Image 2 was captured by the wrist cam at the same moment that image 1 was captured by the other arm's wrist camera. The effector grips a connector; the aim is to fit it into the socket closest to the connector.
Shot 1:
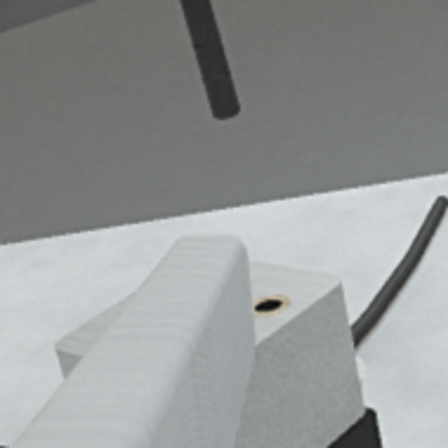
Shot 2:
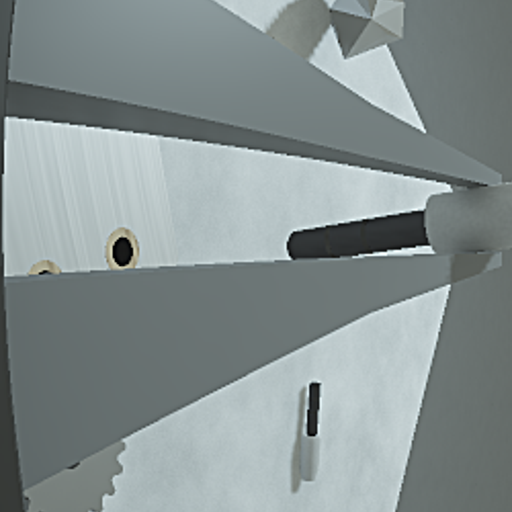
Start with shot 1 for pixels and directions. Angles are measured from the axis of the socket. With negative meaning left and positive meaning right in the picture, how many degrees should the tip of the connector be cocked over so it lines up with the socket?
-4°
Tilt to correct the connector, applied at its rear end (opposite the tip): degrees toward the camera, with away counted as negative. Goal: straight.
6°
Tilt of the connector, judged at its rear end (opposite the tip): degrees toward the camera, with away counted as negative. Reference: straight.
-6°
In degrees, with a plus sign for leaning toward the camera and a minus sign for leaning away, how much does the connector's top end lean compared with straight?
-6°
